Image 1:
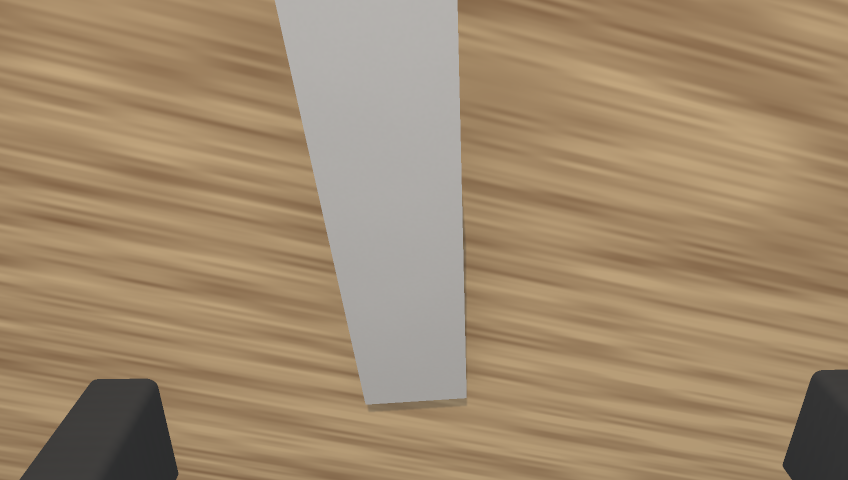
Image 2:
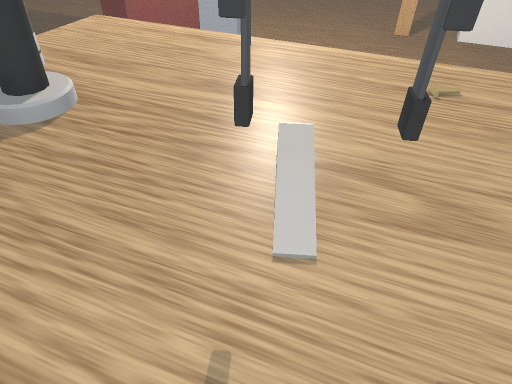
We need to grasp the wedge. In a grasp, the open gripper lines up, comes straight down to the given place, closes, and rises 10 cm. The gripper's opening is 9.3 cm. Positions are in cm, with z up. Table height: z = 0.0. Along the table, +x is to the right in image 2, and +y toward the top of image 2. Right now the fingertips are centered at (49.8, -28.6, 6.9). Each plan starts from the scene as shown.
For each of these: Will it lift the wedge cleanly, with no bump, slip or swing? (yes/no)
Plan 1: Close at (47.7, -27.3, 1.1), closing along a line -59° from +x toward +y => no
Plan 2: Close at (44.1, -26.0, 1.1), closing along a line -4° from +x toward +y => no
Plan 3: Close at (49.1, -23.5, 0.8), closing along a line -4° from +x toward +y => yes
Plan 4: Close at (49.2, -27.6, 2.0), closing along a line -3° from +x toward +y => yes
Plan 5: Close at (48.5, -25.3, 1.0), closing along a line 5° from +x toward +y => yes
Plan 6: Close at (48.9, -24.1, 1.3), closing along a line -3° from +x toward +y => yes
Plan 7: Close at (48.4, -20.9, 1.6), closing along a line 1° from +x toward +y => no
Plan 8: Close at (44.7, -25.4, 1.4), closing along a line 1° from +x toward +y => no
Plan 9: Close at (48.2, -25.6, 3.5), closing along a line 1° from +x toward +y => no
